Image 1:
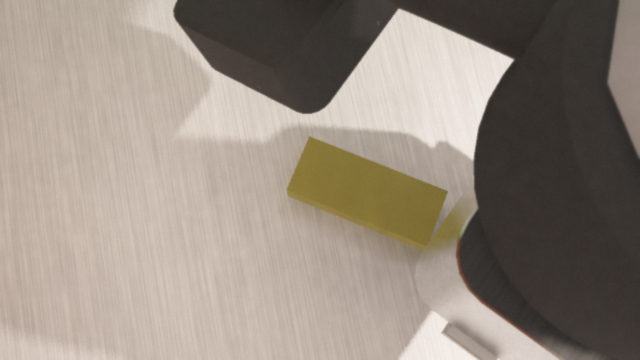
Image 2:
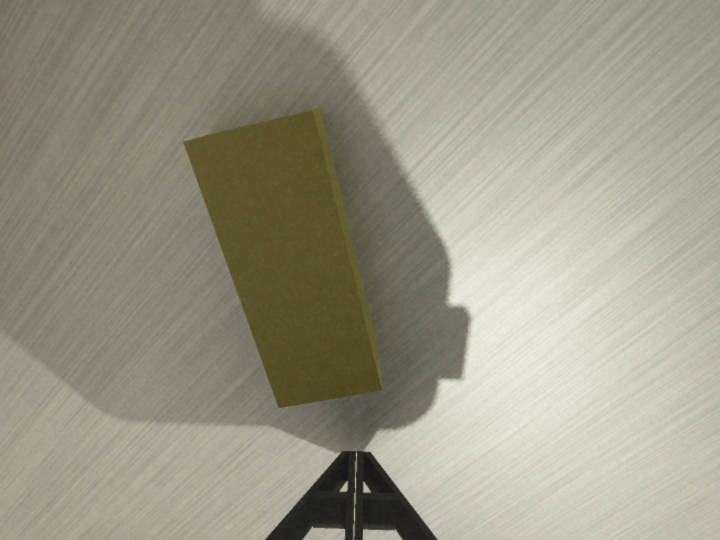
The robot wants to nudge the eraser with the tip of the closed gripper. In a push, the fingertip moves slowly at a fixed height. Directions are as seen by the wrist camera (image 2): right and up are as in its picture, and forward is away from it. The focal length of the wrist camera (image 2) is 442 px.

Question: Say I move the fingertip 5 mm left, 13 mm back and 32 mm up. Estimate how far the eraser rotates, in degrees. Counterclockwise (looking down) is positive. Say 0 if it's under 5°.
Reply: 0

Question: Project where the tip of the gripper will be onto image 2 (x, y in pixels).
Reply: [331, 344]
